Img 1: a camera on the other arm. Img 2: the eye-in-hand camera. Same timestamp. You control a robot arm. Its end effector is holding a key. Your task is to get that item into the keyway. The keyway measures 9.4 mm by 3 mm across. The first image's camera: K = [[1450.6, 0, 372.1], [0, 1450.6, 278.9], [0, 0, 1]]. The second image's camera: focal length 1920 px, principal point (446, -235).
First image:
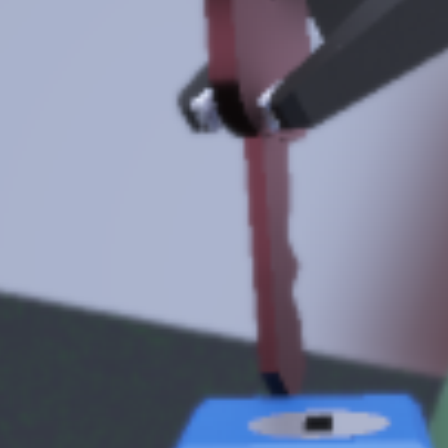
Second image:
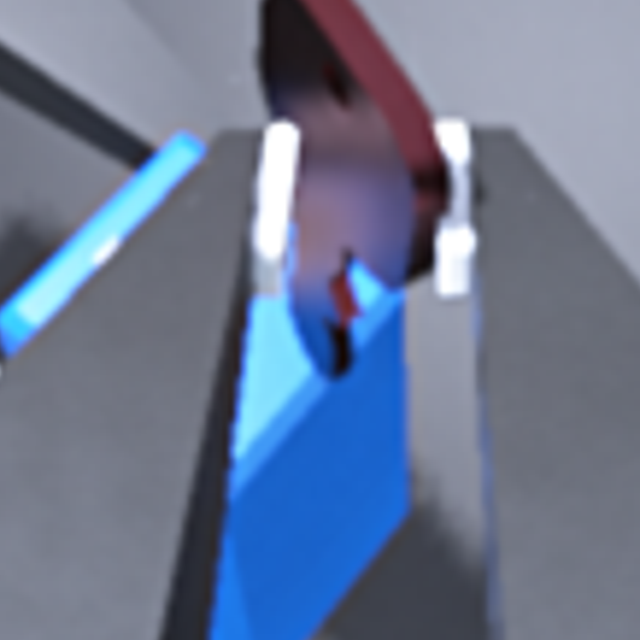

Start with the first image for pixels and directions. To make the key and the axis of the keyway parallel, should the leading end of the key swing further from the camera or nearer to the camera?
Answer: Further

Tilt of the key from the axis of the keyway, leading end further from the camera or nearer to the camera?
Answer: Nearer

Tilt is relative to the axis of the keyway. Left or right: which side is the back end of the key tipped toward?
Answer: Left

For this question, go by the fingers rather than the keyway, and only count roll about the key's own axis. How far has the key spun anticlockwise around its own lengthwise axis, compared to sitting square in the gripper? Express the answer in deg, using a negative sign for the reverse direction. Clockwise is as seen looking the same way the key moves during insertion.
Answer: 32

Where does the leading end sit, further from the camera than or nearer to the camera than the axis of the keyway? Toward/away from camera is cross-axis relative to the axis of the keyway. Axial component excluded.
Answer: Further

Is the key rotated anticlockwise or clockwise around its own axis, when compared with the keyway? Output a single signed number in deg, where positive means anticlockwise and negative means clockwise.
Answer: -20

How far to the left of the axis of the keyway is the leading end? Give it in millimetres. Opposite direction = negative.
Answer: 3.6

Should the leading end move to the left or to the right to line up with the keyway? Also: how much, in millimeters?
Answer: 3.6 mm right
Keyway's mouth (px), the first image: (319, 424)
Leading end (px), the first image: (285, 395)
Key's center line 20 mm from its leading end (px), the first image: (273, 221)
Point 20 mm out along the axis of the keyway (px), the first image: (315, 231)
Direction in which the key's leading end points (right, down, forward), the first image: [0.07, 1.00, 0.01]
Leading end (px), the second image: (318, 354)
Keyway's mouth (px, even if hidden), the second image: (161, 290)
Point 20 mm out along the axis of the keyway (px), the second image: (138, 182)
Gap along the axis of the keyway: 0.3 mm
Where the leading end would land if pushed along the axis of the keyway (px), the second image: (318, 356)
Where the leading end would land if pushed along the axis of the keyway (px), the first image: (285, 398)

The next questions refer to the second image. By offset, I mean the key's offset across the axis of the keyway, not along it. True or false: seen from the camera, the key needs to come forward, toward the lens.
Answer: False

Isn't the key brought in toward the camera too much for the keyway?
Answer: Yes

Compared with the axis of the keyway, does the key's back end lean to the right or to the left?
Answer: Right
